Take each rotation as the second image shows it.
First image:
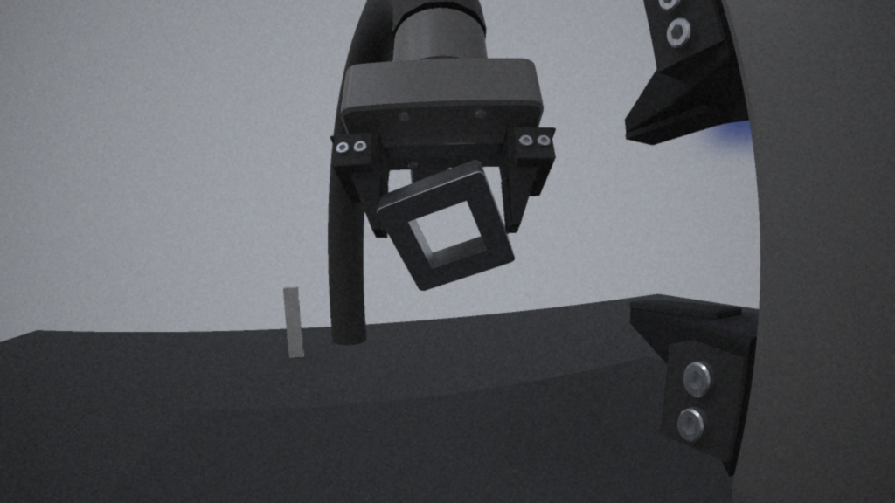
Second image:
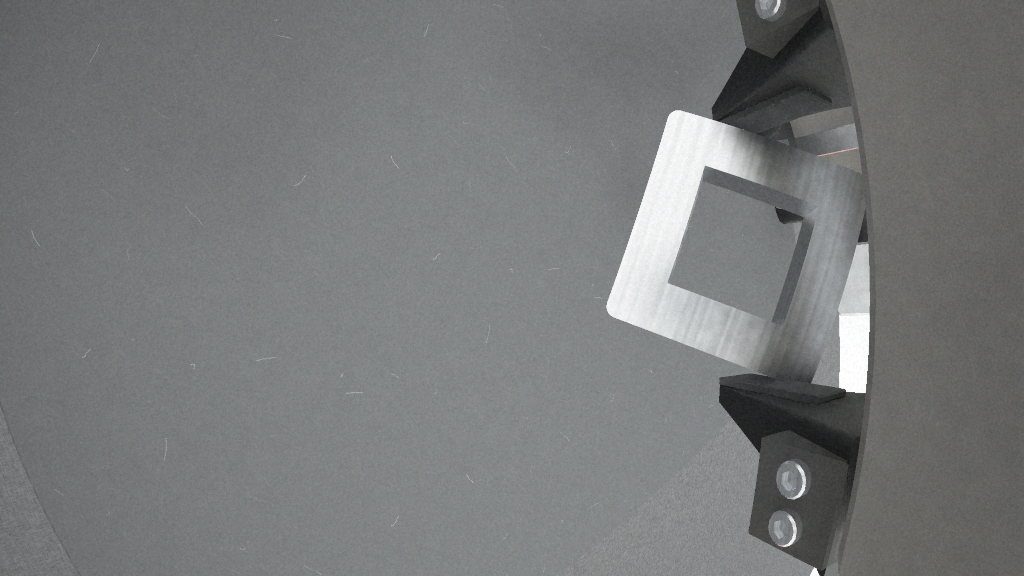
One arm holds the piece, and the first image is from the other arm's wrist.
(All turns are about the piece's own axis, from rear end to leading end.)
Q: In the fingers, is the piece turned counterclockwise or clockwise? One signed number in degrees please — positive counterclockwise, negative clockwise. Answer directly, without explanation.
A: -20
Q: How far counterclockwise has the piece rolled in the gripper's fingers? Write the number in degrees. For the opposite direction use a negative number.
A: -20
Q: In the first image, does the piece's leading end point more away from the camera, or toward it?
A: toward
